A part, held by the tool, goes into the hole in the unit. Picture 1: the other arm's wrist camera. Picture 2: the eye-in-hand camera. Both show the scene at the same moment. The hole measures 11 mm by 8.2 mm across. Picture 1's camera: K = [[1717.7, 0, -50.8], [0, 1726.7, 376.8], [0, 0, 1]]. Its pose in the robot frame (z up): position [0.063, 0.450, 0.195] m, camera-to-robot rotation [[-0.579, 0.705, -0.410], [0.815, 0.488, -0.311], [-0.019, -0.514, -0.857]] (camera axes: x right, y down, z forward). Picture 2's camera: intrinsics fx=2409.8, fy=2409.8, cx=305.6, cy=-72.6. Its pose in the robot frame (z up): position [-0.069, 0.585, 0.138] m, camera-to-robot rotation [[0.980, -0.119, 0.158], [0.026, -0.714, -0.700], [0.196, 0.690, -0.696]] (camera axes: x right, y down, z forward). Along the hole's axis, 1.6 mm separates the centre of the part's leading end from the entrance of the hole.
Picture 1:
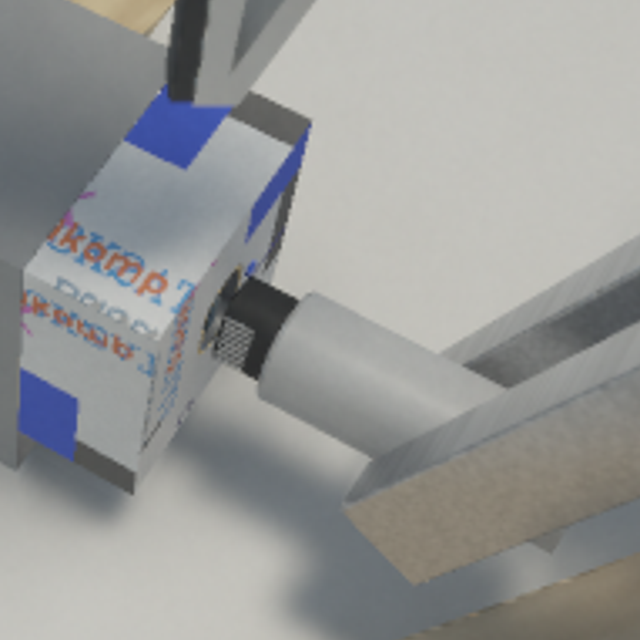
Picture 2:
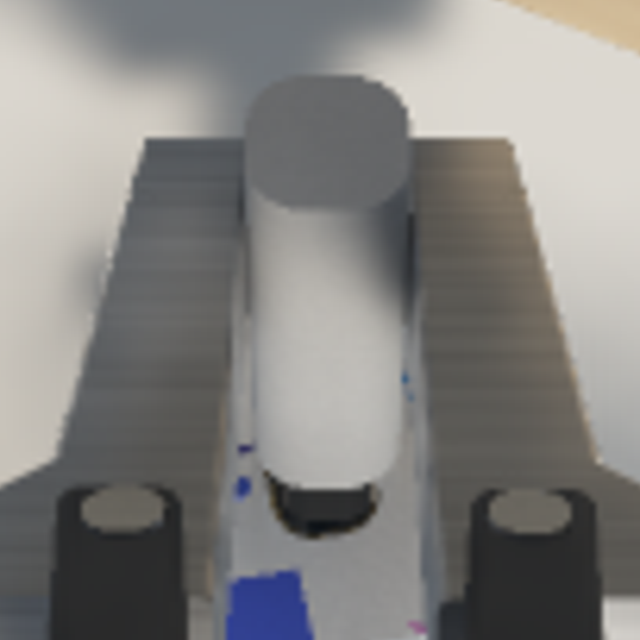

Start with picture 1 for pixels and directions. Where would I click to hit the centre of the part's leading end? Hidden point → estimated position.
[231, 316]
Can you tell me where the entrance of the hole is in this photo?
[220, 309]
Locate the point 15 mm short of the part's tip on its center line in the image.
[349, 377]
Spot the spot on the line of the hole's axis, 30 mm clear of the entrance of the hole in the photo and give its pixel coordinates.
[460, 435]
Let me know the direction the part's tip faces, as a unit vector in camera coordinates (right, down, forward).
[-0.83, -0.47, 0.30]
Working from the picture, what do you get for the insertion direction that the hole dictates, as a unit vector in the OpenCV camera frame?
[-0.83, -0.47, 0.30]
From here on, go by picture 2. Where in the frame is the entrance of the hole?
[319, 474]
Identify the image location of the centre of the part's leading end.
[326, 469]
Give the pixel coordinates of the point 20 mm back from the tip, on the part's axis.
[327, 328]
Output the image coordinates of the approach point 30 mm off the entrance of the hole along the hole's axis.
[319, 256]
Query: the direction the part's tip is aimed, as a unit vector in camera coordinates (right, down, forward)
[0.00, 0.71, 0.70]
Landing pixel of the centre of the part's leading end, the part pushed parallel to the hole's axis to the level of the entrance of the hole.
[326, 480]
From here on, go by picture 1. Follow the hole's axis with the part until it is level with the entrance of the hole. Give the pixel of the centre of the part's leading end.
[218, 309]
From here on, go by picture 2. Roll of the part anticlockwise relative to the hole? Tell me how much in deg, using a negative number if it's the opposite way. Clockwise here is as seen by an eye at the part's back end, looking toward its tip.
-12
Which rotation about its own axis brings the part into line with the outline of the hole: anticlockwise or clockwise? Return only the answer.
Anticlockwise
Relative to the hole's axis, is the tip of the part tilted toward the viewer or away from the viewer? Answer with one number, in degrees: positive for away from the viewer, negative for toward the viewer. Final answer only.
0
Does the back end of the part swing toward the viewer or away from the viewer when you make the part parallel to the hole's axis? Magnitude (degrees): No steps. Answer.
0°
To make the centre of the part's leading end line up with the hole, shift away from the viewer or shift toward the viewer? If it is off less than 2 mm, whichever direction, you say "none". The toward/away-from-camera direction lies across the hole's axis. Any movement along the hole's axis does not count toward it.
none
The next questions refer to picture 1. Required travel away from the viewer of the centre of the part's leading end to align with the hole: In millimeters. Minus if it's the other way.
1
